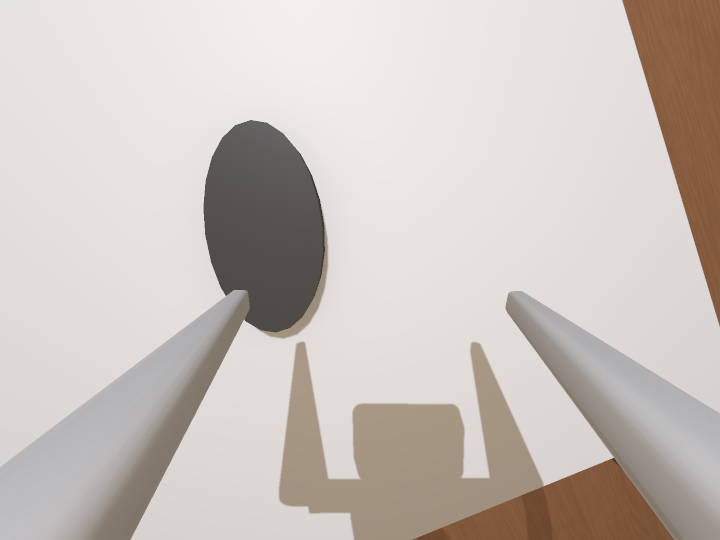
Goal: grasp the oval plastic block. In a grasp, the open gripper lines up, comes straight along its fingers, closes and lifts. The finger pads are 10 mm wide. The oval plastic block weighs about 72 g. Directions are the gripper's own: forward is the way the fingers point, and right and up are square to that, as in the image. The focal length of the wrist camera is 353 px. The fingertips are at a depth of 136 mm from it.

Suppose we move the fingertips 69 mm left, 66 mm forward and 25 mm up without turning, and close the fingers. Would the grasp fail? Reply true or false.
true
